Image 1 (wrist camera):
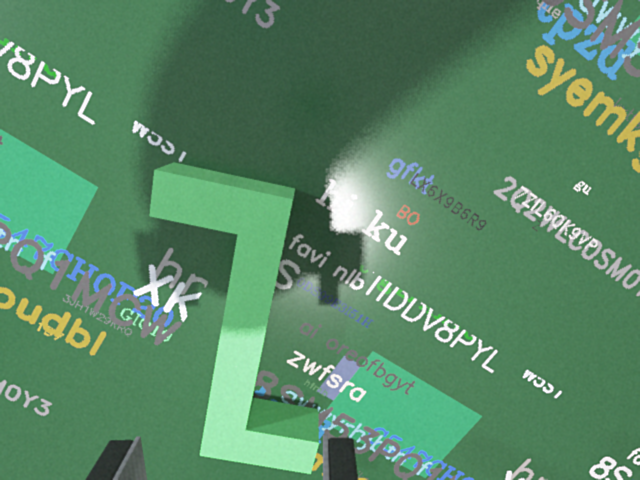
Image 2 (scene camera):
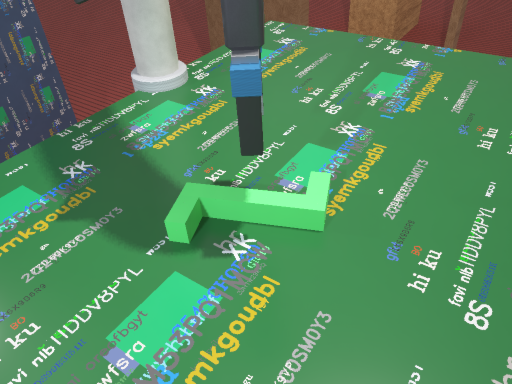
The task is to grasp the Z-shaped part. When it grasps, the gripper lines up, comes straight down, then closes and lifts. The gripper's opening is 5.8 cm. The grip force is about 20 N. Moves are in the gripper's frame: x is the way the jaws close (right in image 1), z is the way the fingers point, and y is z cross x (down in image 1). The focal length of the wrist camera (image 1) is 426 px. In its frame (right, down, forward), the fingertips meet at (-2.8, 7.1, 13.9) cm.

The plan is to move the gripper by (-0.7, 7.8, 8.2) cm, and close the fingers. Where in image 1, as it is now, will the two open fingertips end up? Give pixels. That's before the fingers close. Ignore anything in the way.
(203, 456) and (307, 455)

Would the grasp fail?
Yes.
